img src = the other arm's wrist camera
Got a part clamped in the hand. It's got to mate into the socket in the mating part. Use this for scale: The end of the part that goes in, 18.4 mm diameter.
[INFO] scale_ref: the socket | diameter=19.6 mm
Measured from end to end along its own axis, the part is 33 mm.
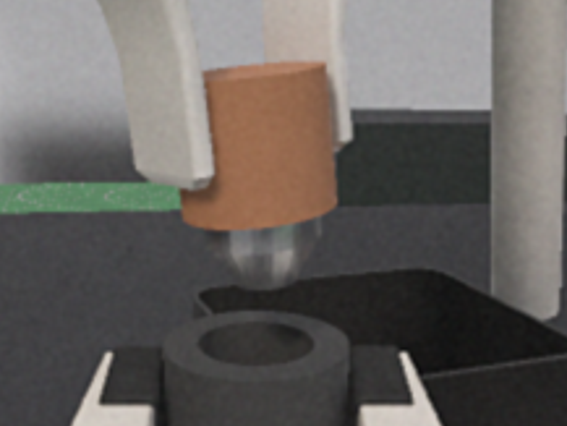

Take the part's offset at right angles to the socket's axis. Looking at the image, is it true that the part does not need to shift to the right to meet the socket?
Yes

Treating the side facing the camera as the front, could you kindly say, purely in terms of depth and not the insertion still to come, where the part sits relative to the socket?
In front of it

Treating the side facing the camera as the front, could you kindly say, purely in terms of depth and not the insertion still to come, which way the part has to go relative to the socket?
Toward the back

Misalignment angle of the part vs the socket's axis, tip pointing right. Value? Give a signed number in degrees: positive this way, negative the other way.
6

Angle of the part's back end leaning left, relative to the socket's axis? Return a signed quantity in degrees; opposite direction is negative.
6
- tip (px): [266, 279]
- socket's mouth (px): [256, 342]
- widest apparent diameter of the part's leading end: 60 px
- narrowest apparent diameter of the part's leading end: 19 px
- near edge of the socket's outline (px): [255, 366]
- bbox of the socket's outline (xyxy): [197, 321, 314, 365]
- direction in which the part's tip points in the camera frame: [0.10, 0.95, 0.31]
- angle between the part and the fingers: 0 degrees

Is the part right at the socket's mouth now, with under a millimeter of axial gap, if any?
no
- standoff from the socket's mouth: 12.0 mm
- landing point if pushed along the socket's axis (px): [266, 349]
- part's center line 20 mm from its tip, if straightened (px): [267, 154]
